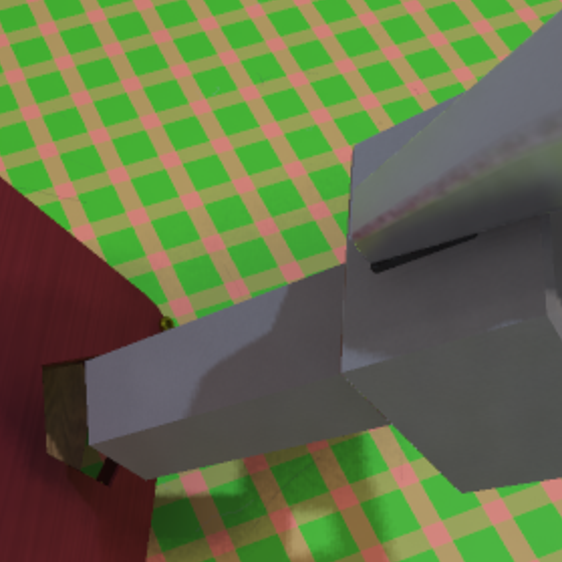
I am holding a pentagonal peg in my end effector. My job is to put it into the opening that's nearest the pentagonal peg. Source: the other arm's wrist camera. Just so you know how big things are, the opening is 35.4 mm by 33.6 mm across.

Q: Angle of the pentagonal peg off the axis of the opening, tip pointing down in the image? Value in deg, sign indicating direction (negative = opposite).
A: 0
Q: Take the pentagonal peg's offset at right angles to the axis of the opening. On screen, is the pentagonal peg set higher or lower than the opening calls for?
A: lower
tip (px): (127,412)
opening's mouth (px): (89,417)
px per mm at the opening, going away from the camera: 2.6
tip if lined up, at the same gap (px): (127,405)
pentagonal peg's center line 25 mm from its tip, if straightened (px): (207,388)
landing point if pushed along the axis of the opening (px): (89,424)
